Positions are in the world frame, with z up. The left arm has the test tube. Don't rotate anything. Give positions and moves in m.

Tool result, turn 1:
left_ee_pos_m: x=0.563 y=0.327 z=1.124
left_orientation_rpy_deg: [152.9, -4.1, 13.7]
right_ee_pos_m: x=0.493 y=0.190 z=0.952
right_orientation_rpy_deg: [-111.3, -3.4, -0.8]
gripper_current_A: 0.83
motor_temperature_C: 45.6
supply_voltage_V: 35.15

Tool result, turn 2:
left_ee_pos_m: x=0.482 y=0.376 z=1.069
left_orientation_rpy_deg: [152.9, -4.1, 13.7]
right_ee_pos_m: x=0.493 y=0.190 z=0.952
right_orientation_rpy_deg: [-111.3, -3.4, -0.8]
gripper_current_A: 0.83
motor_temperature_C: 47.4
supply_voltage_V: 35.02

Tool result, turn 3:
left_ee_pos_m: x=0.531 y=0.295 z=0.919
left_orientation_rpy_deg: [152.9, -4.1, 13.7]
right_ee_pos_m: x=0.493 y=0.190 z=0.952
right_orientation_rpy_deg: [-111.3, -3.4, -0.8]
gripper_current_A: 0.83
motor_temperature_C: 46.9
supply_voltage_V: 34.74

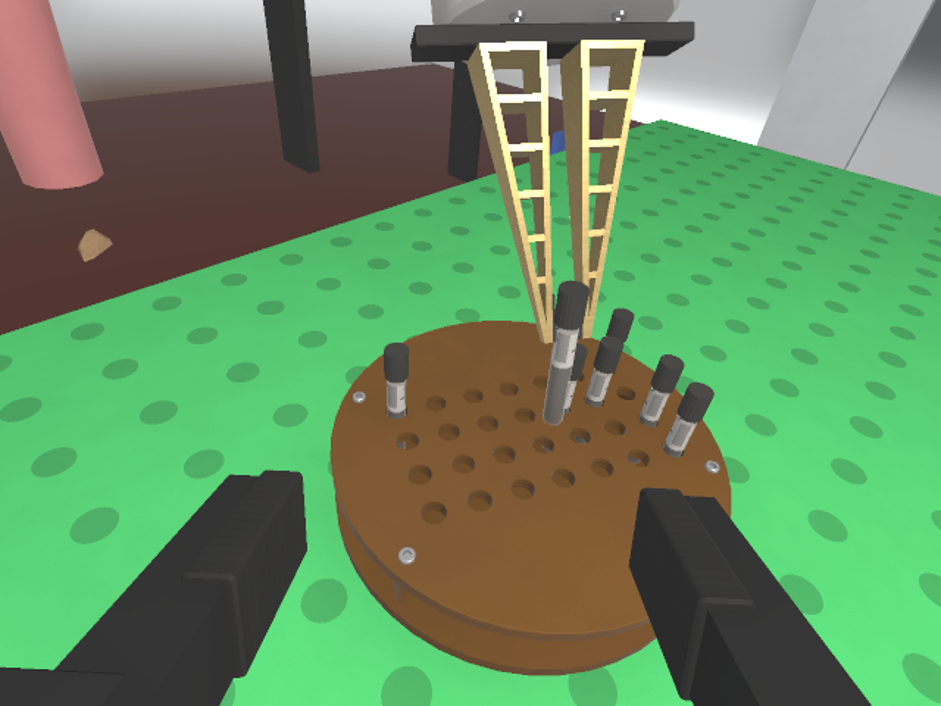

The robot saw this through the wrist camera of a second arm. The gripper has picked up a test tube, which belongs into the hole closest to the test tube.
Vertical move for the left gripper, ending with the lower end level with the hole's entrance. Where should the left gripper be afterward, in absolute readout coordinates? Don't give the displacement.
x=0.531 y=0.295 z=0.900
